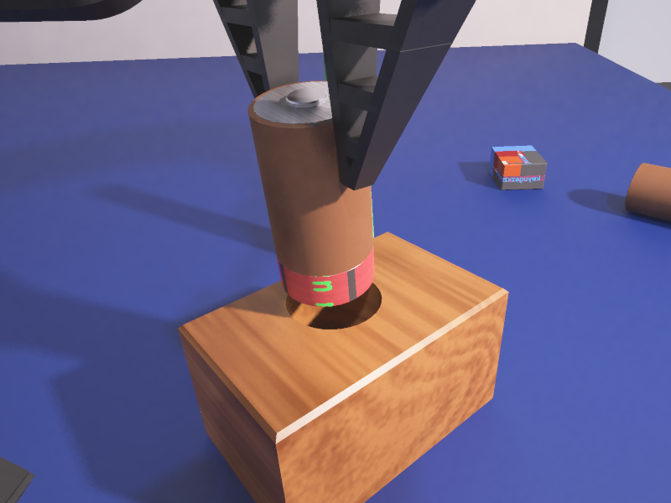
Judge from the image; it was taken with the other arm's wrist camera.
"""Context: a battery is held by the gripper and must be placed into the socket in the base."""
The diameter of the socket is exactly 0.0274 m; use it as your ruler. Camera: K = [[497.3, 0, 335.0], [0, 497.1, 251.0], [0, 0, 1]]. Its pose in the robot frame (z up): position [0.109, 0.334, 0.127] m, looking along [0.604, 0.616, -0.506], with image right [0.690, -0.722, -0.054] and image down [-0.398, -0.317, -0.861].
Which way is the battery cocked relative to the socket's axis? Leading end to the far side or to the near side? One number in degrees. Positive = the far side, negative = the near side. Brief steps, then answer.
If it were straight, the battery would be seen about 57° from end-on
It's seen about 49° from end-on
Its back end leans 57 - 49 = 8° to the near side, so its leading end points to the far side
Answer: 8
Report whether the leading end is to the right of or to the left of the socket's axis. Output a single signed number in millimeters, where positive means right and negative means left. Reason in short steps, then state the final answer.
Leading end at [327, 274], socket at [333, 298]
Gap along the axis ≈ 7.5 mm
Pushed straight in, it lands at [329, 296]
Its miss has a component of 4.1 px left
Scale that way ≈ 3.5 px/mm
Offset = 4.1 / 3.5 = 1.2 mm
Answer: -1.2
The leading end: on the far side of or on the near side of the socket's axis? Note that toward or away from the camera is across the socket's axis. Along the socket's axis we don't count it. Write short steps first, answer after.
Leading end at [327, 274], socket at [333, 298]
Gap along the axis ≈ 7.5 mm
Pushed straight in, it lands at [329, 296]
Its miss has a component of 2.2 px to the far side
Scale that way ≈ 2.05 px/mm
Offset = 2.2 / 2.05 = 1.1 mm
Answer: Far side
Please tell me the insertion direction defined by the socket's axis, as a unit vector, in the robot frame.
[0.00, 0.00, -1.00]
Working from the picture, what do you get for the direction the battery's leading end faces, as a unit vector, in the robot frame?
[0.12, 0.07, -0.99]
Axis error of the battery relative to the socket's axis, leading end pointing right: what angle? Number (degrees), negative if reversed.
2
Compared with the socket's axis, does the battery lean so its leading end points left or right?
Right
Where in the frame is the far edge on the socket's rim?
[331, 272]
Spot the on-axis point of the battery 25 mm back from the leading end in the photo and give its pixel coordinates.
[318, 198]
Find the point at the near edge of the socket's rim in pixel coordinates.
[336, 329]
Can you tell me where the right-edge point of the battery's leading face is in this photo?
[374, 270]
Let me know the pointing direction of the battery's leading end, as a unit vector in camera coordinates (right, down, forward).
[0.08, 0.78, 0.62]
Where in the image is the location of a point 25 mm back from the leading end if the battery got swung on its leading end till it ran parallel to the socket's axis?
[321, 192]
